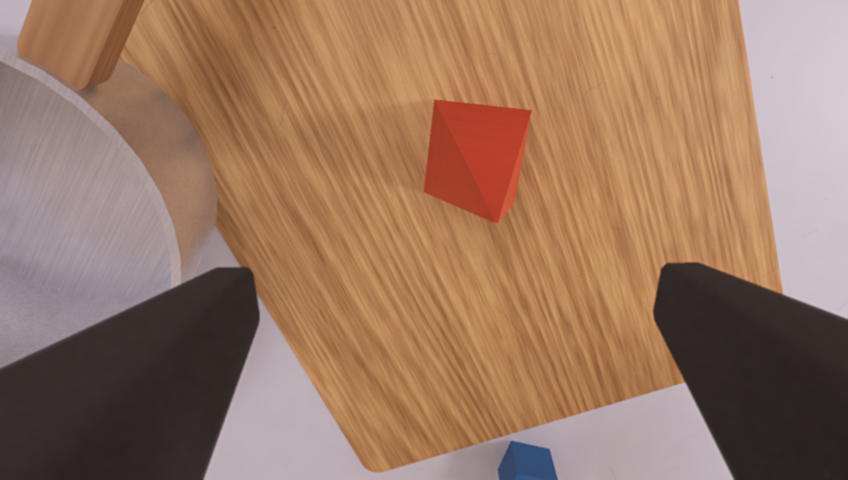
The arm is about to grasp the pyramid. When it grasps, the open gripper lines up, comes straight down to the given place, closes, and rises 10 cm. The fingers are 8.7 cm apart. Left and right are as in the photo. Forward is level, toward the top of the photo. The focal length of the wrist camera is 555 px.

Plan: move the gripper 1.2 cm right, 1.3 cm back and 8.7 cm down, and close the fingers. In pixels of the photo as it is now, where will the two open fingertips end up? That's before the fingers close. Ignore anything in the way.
(357, 205) and (592, 203)

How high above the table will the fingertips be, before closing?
4.3 cm

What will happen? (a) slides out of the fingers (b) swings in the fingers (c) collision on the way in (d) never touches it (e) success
e
